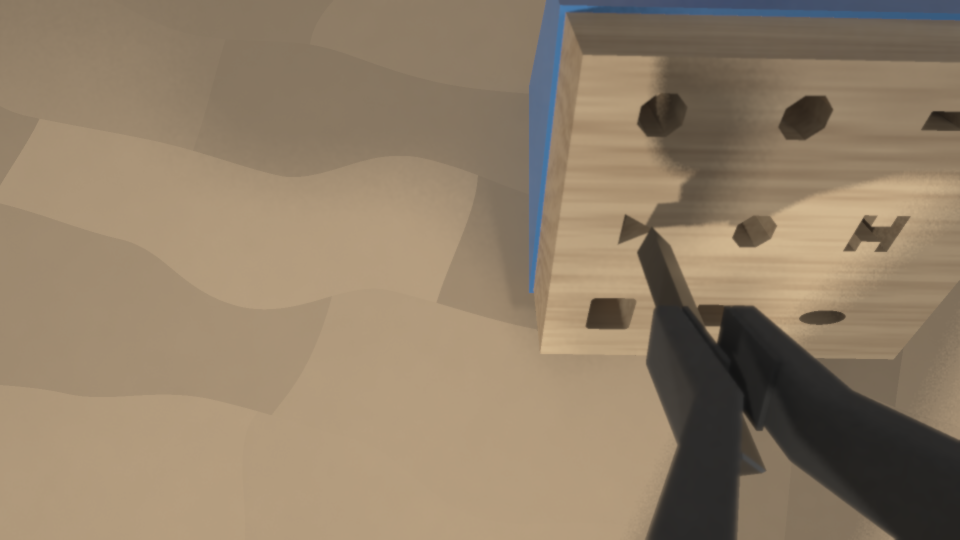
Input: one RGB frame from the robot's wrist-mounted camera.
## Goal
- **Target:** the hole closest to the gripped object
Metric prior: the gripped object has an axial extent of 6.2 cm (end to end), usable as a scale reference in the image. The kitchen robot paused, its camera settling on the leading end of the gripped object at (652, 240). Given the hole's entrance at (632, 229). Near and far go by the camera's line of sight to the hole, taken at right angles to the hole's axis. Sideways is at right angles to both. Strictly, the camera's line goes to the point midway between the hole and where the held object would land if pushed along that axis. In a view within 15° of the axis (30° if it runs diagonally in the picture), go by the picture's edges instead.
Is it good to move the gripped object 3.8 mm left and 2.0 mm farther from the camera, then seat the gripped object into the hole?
Not yet. Roll the gripped object 13° counterclockwise, as seen from its tail end. Then make that move, and guide it straight in.

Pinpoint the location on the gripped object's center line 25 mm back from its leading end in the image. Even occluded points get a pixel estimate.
(679, 310)

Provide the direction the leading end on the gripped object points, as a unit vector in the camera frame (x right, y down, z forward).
[0.01, -0.66, 0.75]

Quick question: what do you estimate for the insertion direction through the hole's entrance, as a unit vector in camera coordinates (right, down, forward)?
[0.01, -0.66, 0.75]

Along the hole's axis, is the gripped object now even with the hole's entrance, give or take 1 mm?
No

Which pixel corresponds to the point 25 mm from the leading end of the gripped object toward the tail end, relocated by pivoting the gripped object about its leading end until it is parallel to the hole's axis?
(679, 310)

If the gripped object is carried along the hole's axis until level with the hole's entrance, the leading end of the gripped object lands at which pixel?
(644, 219)
